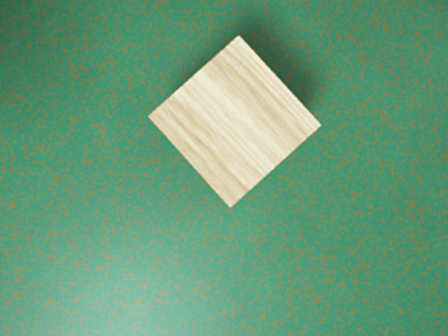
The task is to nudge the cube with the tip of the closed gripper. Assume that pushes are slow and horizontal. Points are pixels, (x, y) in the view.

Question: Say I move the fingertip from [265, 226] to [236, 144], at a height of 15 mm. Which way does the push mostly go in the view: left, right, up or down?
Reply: up

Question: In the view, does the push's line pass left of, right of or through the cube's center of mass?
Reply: Through it

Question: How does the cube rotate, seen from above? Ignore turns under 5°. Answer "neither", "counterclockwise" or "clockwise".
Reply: neither
